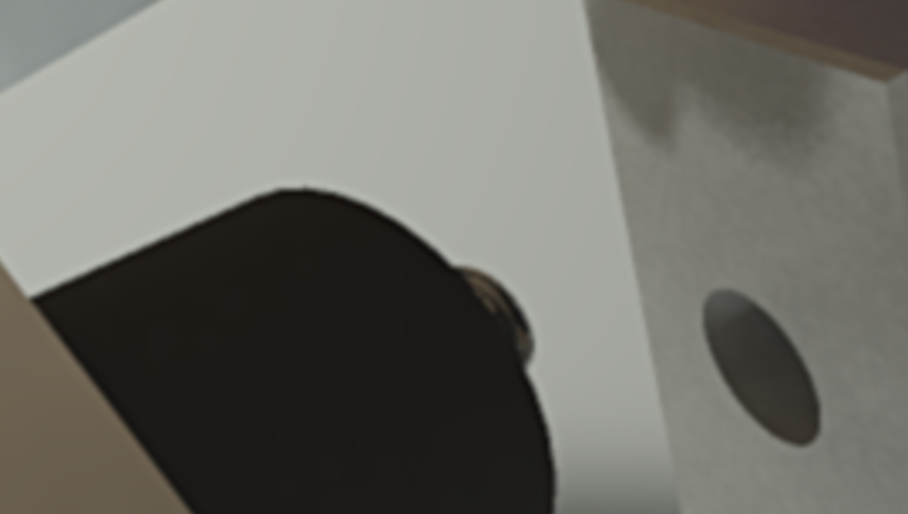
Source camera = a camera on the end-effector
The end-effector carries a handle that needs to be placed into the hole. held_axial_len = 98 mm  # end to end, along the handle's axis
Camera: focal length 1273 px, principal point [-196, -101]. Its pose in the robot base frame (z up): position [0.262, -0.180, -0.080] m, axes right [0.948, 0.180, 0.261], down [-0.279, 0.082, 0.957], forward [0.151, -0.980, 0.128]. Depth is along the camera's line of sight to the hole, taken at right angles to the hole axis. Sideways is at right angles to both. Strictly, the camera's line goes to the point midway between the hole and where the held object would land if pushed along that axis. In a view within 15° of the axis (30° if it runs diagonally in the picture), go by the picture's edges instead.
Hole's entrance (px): [758, 365]
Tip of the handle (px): [479, 321]
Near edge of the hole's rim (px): [801, 357]
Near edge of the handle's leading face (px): [521, 302]
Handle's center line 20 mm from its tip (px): [268, 431]
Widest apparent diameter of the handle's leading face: 134 px
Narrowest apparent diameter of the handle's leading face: 88 px
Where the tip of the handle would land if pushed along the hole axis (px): [679, 269]
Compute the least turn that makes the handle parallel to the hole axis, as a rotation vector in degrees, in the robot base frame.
[-1, 8, 29]
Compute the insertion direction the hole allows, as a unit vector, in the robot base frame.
[0.98, 0.17, 0.00]
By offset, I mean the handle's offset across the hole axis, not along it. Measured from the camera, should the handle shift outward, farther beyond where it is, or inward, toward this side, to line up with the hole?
Inward
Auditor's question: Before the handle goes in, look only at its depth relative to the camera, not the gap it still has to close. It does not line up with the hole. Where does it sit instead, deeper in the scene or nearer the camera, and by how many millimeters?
Deeper in the scene, 3 mm
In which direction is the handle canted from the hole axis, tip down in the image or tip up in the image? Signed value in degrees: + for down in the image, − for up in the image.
-9
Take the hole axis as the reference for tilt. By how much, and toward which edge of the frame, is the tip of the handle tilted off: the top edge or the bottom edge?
9° toward the top edge
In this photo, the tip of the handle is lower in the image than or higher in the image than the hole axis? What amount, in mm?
Higher, 6 mm
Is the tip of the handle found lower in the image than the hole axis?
No
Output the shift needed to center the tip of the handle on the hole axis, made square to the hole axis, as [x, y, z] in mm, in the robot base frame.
[-1.0, 6.0, 3.7]
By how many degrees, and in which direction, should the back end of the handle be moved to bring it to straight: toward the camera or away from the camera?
28°, away from the camera
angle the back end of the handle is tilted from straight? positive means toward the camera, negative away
+28°
